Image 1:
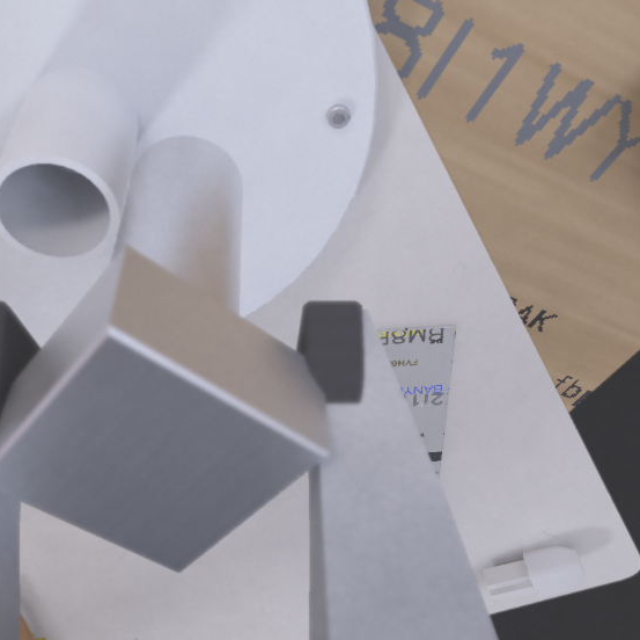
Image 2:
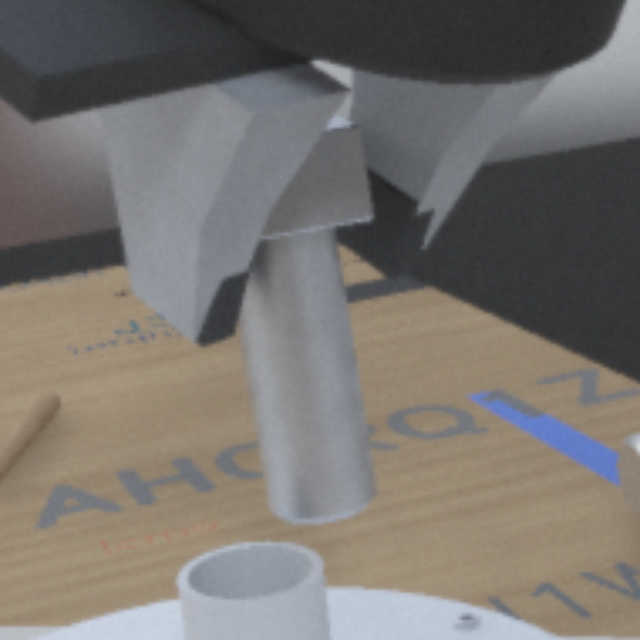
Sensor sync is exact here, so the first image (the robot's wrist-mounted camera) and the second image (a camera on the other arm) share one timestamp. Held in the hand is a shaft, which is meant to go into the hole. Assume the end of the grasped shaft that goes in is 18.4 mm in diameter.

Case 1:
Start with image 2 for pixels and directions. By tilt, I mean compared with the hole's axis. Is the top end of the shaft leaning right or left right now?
Left

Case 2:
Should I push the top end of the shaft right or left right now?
Right

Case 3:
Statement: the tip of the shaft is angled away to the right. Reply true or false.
true

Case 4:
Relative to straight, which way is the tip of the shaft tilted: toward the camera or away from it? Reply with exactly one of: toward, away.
toward

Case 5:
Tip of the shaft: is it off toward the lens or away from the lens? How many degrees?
Toward the lens, 3°

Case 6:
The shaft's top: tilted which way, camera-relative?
Away from the camera.

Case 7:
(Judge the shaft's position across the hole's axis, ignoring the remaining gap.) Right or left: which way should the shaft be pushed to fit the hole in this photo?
It should be pushed to the left.

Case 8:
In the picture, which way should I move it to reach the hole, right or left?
left

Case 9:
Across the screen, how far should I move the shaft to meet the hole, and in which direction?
13.1 mm to the left

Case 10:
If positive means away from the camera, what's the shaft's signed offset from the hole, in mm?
+20.7 mm

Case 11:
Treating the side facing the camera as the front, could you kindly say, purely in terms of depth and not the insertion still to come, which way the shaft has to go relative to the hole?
Toward the front

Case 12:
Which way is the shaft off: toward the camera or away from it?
Away from the camera, 20.7 mm.
